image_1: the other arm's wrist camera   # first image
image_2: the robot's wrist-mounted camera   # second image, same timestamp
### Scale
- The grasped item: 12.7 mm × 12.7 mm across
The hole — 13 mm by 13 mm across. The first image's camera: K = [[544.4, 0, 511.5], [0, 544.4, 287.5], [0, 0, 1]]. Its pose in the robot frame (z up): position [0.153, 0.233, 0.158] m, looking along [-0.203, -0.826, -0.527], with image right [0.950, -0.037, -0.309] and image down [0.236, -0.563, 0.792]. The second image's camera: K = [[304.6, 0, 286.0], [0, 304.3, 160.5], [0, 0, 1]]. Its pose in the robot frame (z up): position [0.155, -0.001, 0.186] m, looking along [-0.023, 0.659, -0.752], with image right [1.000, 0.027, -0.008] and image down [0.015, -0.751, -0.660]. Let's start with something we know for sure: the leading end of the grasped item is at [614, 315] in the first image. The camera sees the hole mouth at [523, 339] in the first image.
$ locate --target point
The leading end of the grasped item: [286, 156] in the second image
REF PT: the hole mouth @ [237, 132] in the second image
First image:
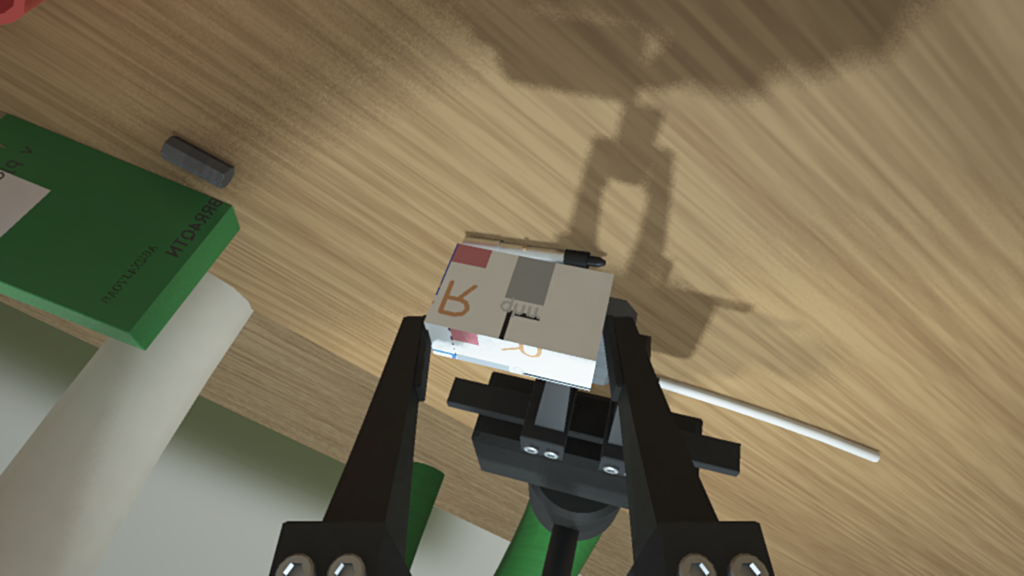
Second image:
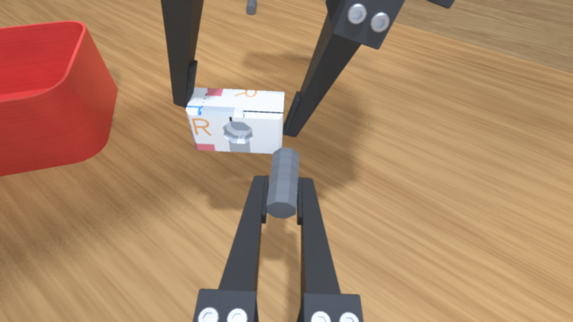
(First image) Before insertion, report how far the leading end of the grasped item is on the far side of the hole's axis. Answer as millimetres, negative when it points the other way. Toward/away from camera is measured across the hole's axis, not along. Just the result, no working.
11

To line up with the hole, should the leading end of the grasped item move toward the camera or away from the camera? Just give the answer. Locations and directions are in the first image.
toward

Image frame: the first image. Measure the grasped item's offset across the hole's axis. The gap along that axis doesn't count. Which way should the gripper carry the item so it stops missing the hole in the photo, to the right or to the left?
It should carry it to the left.

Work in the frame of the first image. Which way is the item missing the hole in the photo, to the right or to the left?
It's missing it to the right.

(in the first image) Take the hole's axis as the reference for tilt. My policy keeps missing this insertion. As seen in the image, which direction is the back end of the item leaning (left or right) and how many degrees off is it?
Left, 2.2 degrees

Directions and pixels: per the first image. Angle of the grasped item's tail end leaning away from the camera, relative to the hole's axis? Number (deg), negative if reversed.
-1.1

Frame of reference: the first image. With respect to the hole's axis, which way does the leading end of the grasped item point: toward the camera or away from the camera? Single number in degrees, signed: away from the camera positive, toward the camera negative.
1.1
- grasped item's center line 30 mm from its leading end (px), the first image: [599, 364]
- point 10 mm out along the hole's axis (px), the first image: [524, 356]
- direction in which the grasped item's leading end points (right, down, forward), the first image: [0.01, -0.58, -0.82]
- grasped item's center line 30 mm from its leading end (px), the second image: [281, 206]
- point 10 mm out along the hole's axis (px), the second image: [234, 148]
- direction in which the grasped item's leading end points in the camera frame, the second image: [0.07, -0.73, 0.68]
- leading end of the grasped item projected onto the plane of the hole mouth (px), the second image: [286, 155]
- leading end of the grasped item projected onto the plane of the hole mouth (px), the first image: [614, 314]

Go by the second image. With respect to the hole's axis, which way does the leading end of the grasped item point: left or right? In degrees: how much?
right, 2.2°
